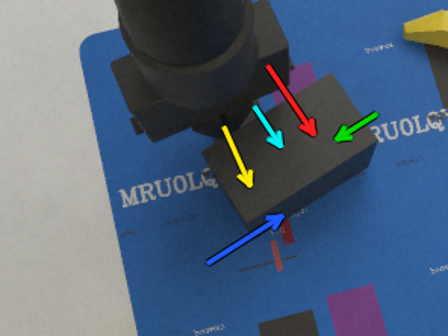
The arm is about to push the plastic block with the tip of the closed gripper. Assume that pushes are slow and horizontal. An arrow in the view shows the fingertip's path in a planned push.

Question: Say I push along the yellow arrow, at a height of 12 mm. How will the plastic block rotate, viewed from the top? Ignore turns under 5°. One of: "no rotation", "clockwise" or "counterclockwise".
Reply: counterclockwise
